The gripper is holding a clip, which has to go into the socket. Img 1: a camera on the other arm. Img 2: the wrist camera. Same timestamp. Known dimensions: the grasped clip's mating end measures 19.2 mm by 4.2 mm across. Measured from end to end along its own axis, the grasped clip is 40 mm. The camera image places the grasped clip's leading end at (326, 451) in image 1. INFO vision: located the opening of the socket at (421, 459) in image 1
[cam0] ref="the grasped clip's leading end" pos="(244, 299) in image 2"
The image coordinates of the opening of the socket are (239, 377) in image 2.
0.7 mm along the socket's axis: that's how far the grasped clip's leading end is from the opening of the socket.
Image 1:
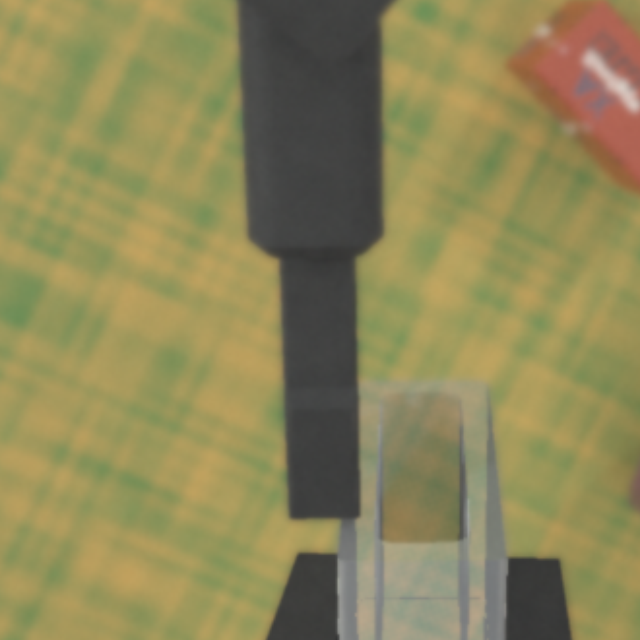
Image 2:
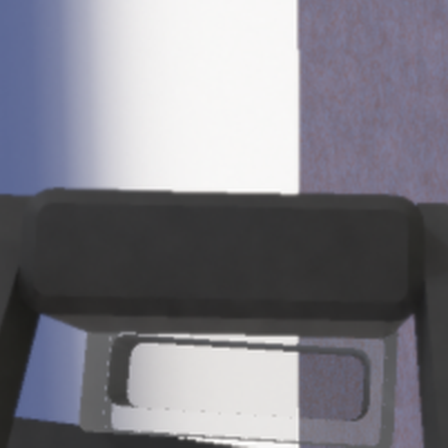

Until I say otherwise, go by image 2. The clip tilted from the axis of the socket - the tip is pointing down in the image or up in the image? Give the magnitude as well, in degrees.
0°
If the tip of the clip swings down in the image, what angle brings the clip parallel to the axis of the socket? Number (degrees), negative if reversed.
0
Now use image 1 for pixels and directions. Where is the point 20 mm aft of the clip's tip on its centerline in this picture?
(318, 141)
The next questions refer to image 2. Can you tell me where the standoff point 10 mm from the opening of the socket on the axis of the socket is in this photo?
(235, 374)
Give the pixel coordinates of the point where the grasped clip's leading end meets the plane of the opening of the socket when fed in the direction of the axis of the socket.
(244, 299)
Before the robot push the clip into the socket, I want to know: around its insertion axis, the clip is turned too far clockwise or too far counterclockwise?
Too far counterclockwise
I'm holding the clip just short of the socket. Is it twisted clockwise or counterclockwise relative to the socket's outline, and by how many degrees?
Counterclockwise, 2 degrees.
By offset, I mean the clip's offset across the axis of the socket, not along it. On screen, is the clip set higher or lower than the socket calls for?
higher
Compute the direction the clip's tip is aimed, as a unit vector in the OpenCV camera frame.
[-0.01, 0.28, 0.96]
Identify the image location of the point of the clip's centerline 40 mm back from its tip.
(221, 252)
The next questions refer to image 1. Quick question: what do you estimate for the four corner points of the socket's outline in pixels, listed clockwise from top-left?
(381, 392), (460, 391), (470, 542), (373, 543)
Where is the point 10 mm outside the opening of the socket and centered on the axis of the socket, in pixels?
(421, 312)
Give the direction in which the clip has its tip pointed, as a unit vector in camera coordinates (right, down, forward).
[-0.02, 0.93, 0.37]
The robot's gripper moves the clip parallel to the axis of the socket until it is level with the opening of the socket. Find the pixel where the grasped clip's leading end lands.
(326, 461)
